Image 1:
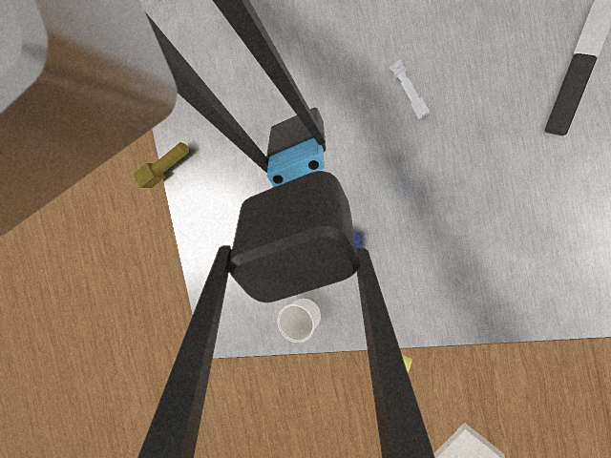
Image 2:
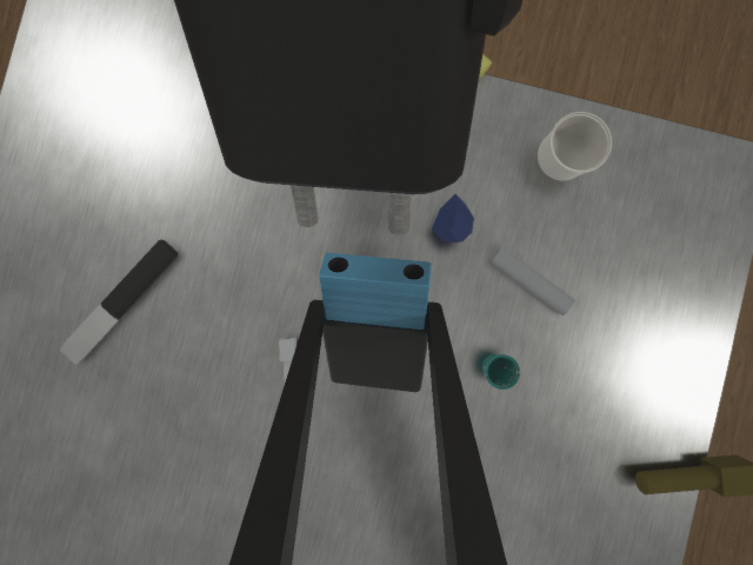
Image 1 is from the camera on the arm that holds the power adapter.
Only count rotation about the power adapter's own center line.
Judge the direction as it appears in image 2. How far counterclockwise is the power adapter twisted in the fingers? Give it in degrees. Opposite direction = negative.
26.6
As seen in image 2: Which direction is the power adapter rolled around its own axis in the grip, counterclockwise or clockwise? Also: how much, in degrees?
26.6° counterclockwise
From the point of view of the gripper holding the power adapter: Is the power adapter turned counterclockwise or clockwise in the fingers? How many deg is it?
26.6° counterclockwise
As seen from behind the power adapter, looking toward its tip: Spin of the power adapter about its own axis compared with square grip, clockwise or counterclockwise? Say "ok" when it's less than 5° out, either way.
Counterclockwise
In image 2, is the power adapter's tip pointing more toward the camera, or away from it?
Away
